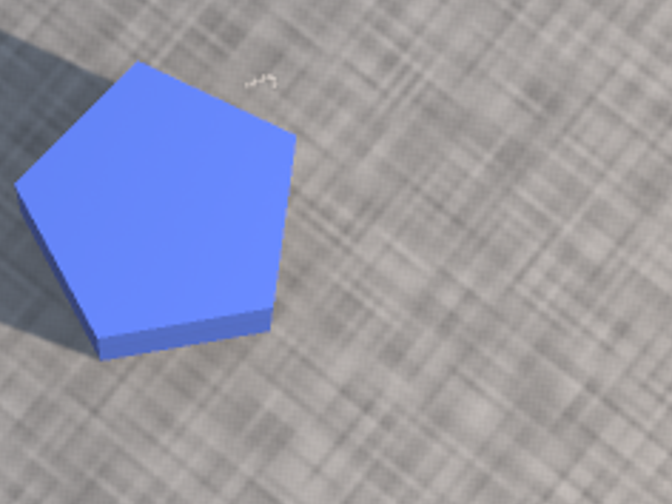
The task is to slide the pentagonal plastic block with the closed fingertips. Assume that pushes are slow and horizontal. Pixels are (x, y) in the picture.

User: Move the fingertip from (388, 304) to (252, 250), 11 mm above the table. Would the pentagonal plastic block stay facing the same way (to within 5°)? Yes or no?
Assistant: Yes

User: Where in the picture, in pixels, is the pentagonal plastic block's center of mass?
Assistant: (164, 218)

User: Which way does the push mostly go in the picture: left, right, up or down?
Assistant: left
